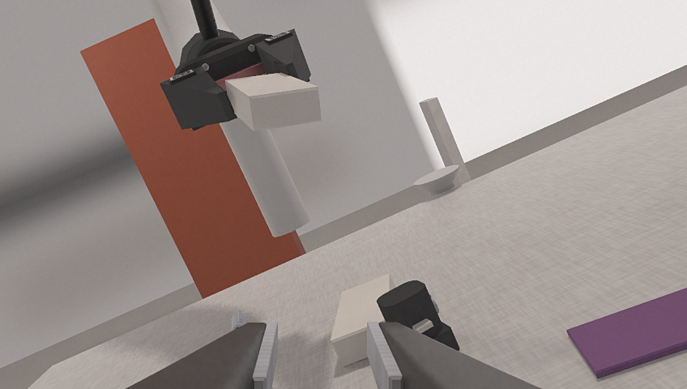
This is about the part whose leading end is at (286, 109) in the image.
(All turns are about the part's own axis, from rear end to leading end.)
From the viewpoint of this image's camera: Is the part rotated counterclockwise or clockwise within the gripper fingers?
Clockwise
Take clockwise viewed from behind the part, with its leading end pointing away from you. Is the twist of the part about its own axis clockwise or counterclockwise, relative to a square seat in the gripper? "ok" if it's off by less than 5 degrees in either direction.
Counterclockwise
